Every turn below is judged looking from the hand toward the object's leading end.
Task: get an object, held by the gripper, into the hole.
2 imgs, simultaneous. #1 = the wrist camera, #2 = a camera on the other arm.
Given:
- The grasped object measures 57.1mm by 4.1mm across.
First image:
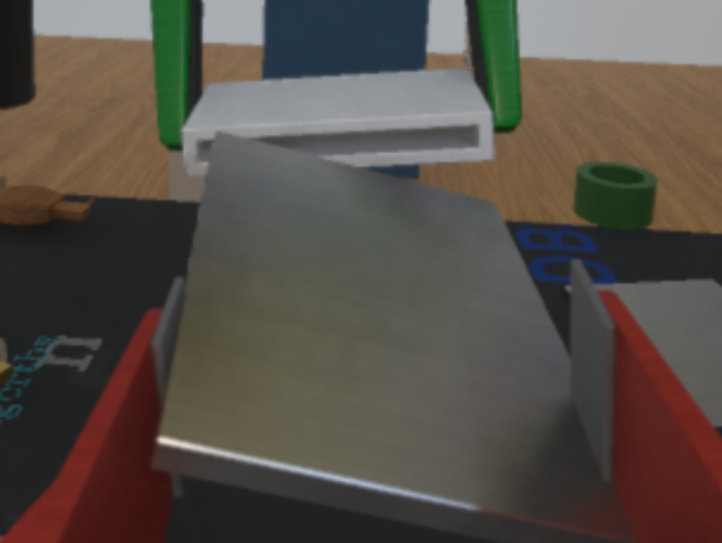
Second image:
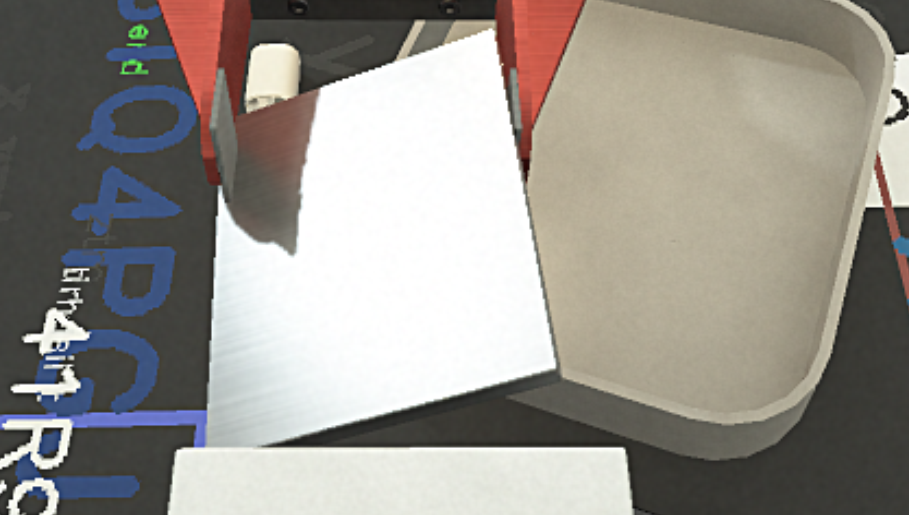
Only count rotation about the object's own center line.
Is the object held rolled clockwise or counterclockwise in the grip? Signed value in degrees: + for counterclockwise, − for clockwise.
-21
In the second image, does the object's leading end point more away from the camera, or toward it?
Toward
